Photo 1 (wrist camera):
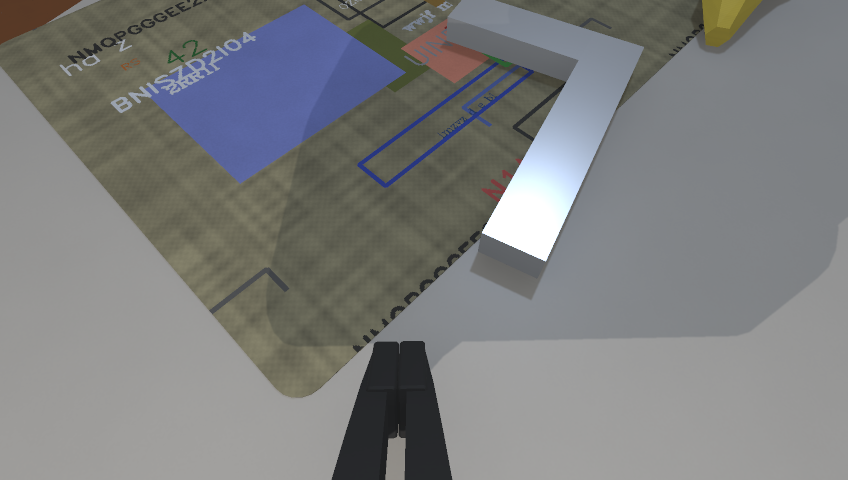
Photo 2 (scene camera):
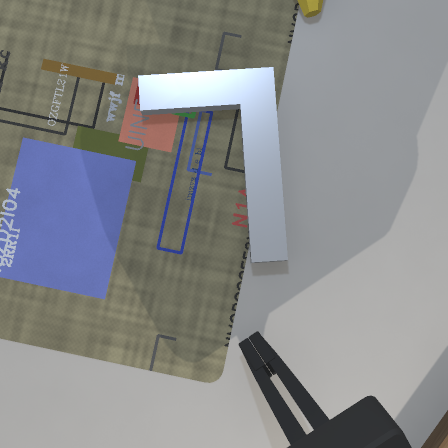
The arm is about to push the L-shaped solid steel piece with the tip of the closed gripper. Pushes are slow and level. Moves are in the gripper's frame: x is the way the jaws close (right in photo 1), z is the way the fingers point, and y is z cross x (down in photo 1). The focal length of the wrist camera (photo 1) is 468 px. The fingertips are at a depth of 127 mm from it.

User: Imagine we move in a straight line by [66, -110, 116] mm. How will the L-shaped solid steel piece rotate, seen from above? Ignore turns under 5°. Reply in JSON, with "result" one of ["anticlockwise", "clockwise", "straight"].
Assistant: {"result": "clockwise"}
